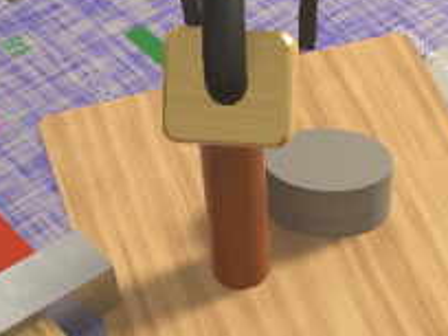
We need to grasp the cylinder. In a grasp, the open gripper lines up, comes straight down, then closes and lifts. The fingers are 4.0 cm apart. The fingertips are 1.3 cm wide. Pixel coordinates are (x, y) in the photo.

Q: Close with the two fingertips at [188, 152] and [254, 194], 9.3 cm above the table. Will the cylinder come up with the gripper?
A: No.
